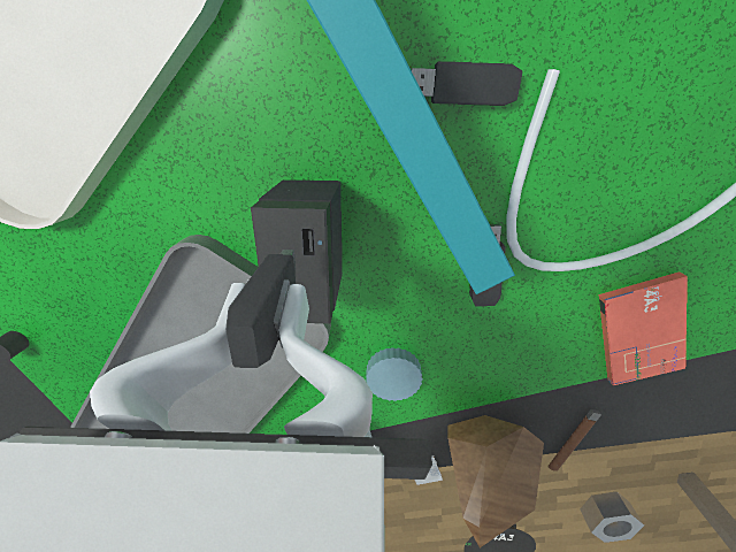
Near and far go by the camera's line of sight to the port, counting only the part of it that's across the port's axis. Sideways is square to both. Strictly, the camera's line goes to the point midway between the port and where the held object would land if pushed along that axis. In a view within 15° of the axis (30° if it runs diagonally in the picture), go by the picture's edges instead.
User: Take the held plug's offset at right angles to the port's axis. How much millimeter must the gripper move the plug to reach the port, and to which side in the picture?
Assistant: 2.6 mm to the right

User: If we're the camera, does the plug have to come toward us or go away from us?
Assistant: toward us

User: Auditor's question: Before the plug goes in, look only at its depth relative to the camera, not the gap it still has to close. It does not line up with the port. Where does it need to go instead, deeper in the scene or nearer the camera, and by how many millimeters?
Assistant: Nearer the camera, 3.6 mm

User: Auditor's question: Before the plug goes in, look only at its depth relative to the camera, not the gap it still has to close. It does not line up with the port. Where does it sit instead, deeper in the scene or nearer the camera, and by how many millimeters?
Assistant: Deeper in the scene, 3.6 mm
